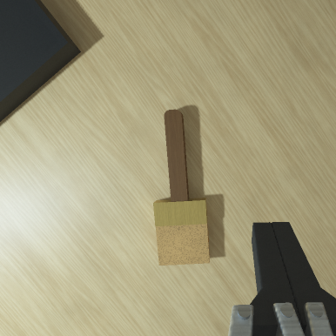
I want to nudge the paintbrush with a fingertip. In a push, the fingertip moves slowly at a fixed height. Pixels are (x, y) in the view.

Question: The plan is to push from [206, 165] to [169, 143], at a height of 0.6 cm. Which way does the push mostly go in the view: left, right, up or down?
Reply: left

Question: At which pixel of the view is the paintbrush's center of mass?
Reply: [180, 205]

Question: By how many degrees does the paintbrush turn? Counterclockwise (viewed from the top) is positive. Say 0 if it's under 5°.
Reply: 16
